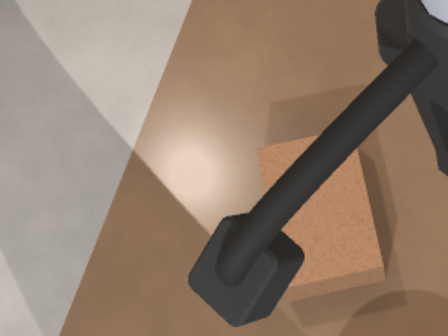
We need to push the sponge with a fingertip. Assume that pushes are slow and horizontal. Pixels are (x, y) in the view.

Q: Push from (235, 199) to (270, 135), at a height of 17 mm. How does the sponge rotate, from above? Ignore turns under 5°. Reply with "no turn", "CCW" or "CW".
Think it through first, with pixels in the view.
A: In the view, it goes mostly up.
The center of mass is at (320, 213).
The push's line passes left of the center of mass.
Pushing up, left of the center of mass, turns it clockwise.
Answer: CW
